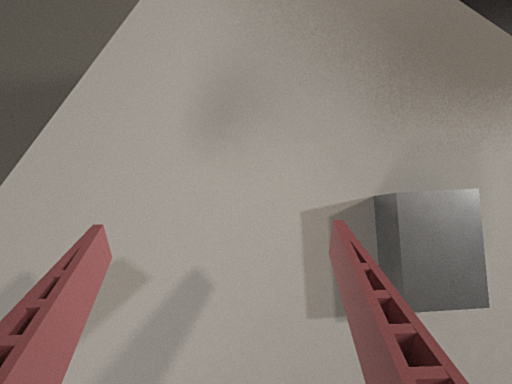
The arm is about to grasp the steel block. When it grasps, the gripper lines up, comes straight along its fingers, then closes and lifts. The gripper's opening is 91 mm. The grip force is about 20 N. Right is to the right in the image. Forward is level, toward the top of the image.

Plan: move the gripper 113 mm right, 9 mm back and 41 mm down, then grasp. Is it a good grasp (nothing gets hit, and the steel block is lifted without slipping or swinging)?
Yes

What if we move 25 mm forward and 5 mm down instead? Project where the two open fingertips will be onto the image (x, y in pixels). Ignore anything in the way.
[113, 181] and [327, 177]

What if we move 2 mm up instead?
[105, 241] and [332, 237]

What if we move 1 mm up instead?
[107, 241] and [331, 236]

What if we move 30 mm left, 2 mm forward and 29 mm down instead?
[68, 232] and [256, 228]

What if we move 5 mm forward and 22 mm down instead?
[126, 227] and [319, 224]

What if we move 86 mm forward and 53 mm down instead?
[147, 82] and [306, 81]

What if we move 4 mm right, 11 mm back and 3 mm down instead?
[119, 268] and [337, 263]

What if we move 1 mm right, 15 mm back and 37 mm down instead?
[136, 265] and [315, 261]
